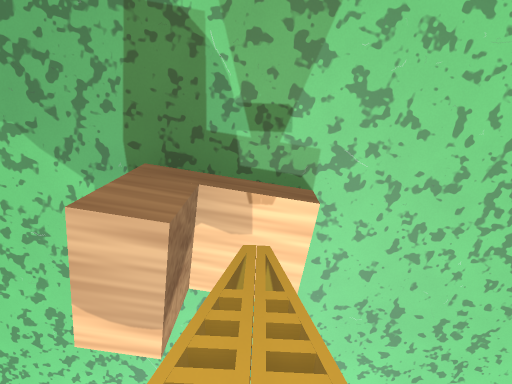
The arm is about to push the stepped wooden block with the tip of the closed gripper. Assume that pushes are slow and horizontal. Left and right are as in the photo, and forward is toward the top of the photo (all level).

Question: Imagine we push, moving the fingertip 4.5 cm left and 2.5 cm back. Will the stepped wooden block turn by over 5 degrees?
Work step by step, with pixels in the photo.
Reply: The push goes from (255, 261) to (142, 316).
In the photo, it goes mostly left.
The center of mass is at (190, 243). Projected to the push's height, it's at (179, 266).
The push's line passes below the center of mass.
Pushing left, below the center of mass, turns it clockwise.
Answer: Yes.

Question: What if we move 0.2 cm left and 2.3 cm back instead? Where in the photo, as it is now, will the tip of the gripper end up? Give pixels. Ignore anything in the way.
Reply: (250, 312)
